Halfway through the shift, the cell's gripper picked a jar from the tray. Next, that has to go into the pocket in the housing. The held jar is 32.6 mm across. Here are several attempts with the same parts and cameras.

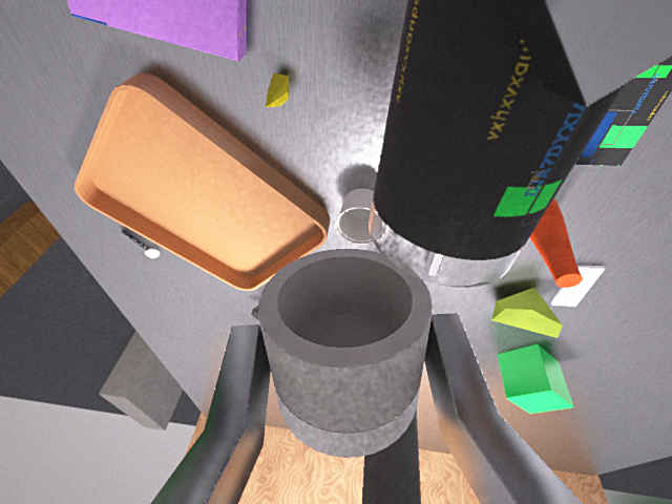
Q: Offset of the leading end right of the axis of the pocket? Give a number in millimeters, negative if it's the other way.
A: 23.2
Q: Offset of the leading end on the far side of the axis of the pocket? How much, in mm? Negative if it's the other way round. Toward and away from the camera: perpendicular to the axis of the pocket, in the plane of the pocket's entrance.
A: -6.7
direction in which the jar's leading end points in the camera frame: [-0.07, 0.74, 0.67]

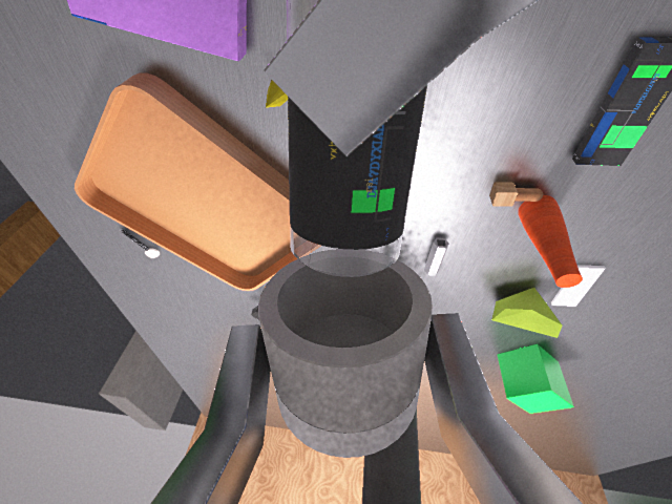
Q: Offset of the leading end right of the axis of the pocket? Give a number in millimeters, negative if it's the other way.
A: 0.5
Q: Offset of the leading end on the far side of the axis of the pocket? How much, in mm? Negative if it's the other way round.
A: 7.8
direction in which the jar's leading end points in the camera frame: [-0.05, 0.88, 0.47]

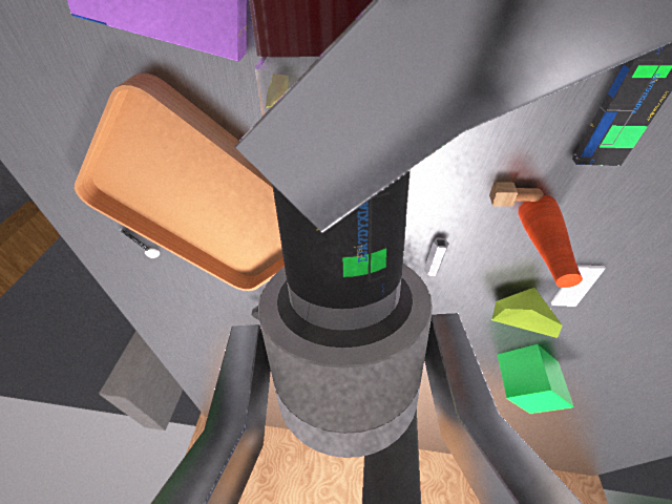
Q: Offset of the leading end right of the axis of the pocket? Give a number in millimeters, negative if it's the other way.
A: 0.0
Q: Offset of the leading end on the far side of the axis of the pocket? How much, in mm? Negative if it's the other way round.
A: 0.0
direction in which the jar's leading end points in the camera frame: [0.04, 0.84, 0.54]

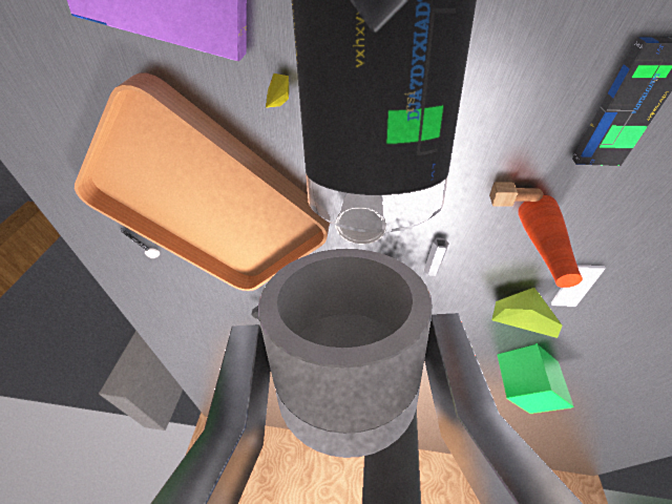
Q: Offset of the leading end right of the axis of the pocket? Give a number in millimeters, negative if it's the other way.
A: 8.3
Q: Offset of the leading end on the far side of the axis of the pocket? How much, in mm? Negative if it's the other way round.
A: -0.7
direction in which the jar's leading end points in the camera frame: [0.03, 0.84, 0.54]

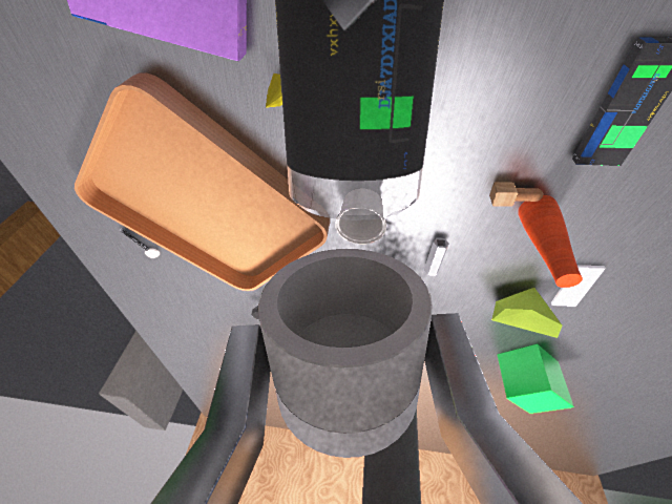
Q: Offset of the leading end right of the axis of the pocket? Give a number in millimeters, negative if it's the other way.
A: 3.2
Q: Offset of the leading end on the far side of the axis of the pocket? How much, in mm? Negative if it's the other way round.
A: 2.2
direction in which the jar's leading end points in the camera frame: [0.00, 0.88, 0.47]

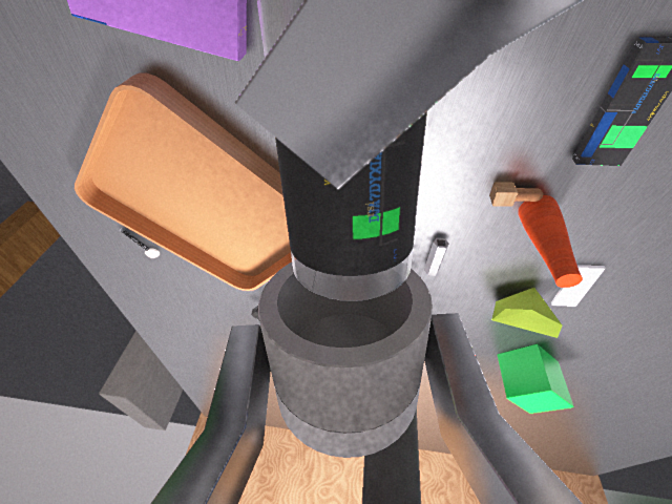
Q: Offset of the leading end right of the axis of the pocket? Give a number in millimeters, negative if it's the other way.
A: 2.3
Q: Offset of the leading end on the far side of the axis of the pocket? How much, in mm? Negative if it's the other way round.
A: -0.3
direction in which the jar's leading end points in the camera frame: [0.04, 0.84, 0.54]

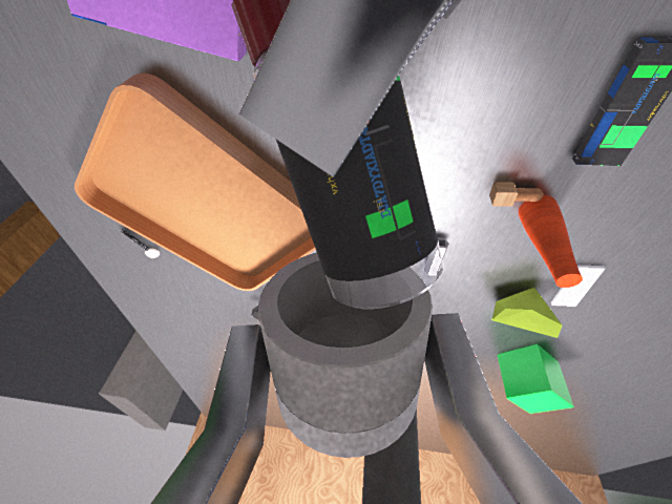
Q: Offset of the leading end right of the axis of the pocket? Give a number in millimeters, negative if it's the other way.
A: 12.5
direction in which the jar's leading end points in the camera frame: [0.31, 0.90, 0.31]
